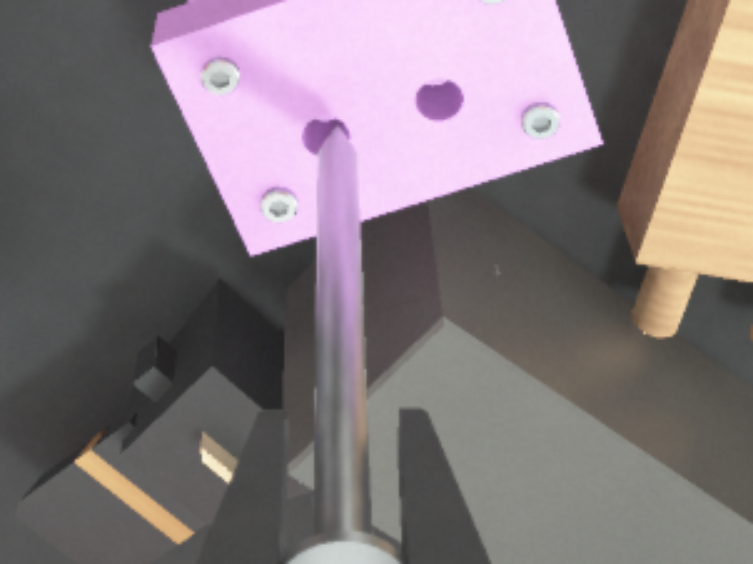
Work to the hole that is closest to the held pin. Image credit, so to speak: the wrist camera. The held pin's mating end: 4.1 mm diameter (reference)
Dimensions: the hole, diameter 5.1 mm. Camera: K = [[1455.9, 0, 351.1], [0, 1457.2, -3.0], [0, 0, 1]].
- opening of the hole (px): (325, 137)
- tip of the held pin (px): (337, 128)
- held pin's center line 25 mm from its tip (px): (339, 261)
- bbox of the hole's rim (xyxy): [302, 116, 349, 157]
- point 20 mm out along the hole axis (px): (328, 246)
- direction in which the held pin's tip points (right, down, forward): [-0.02, -0.40, 0.92]
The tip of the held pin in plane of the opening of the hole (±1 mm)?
yes
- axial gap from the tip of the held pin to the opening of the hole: 0.2 mm
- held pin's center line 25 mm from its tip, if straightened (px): (342, 269)
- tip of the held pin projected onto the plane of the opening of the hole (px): (337, 127)
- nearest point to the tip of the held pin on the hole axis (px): (325, 137)
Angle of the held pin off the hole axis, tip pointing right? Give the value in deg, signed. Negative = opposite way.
1
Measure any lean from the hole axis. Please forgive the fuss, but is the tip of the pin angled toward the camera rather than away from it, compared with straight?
No
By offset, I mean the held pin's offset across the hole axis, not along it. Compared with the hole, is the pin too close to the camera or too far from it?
Too close
